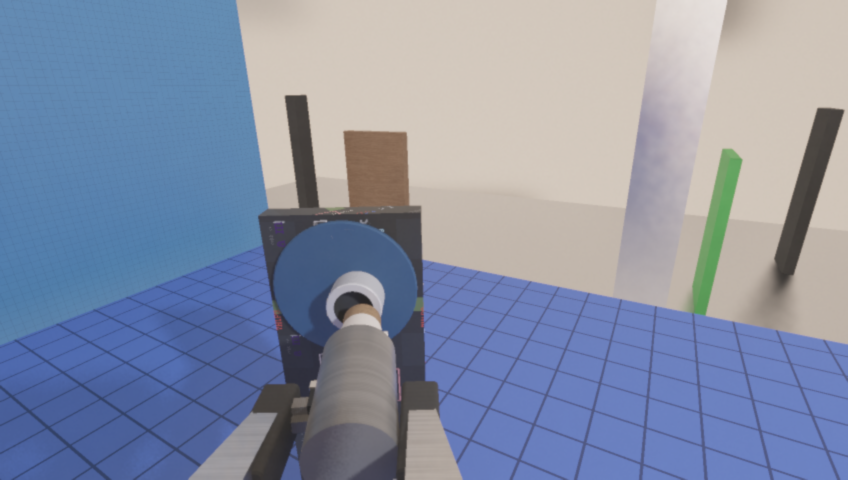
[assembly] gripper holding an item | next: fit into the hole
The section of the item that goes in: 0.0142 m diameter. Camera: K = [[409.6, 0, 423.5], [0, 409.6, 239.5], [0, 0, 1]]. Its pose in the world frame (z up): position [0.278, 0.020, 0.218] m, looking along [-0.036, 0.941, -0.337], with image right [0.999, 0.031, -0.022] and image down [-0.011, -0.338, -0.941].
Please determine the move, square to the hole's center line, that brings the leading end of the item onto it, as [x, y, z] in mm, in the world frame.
[-3.3, -0.1, 3.8]

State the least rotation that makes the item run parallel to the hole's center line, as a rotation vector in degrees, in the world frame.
[0, 0, -5]

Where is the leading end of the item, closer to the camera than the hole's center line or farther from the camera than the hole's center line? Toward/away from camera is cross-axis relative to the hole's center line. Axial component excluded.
farther

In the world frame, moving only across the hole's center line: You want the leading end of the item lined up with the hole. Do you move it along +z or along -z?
+z

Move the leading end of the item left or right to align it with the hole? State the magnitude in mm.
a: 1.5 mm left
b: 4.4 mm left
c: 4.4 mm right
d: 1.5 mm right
b

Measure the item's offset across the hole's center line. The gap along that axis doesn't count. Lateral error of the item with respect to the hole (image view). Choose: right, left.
Right

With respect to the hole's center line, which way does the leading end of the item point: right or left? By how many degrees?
left, 5 degrees
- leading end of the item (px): (362, 319)
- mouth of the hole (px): (353, 309)
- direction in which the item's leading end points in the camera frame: [-0.10, -0.34, 0.94]
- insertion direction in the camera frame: [0.00, -0.34, 0.94]
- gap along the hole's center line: 1.3 mm
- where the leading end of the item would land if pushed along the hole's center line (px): (363, 317)
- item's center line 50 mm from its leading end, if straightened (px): (336, 415)
